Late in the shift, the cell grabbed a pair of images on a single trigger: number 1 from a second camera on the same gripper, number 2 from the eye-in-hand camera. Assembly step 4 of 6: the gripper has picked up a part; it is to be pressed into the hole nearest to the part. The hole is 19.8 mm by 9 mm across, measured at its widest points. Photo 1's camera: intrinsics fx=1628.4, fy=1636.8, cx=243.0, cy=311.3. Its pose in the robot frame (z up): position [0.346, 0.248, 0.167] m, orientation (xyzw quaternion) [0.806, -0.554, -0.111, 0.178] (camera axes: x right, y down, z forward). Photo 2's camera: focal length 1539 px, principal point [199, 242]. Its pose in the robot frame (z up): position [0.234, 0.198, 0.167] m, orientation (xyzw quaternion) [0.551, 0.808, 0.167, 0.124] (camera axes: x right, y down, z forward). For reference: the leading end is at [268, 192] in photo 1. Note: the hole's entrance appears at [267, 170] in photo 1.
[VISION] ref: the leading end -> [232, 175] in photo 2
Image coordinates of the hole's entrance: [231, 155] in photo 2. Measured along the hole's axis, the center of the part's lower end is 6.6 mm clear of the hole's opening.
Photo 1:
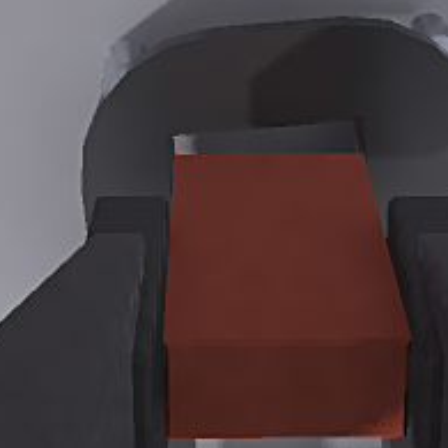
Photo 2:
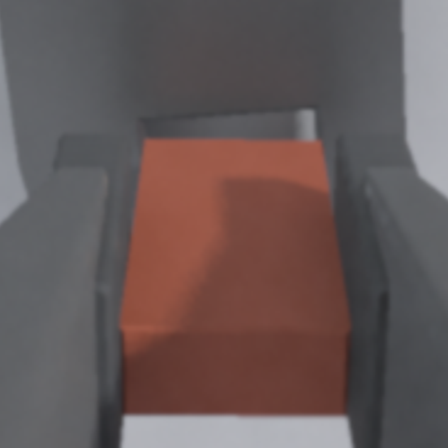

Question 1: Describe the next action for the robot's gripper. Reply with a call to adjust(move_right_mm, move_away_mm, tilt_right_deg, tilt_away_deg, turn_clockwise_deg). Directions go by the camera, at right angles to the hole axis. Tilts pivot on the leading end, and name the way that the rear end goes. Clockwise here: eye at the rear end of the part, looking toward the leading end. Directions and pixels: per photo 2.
adjust(-0.1, 0.1, 0, 0, -5)

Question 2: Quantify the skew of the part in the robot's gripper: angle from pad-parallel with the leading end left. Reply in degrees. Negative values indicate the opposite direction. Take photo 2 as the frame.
-1

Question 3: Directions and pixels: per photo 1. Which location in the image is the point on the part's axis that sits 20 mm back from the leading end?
[275, 266]

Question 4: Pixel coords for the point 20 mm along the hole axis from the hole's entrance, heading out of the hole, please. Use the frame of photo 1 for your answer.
[274, 239]

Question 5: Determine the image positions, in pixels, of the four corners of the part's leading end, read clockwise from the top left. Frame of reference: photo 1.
[178, 156], [358, 155], [356, 227], [179, 228]

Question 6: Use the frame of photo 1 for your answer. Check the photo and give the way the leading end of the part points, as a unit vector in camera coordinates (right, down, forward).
[-0.02, -0.41, 0.91]

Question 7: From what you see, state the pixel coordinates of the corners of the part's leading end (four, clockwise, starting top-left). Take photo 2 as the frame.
[149, 141], [316, 142], [314, 208], [150, 207]

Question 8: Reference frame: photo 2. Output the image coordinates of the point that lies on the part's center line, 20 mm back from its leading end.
[233, 249]

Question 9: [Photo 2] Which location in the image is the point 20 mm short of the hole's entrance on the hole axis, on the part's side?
[231, 223]

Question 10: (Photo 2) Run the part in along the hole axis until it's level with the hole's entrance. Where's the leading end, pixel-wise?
[232, 154]

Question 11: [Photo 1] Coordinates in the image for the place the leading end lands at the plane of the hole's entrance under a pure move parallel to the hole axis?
[266, 171]
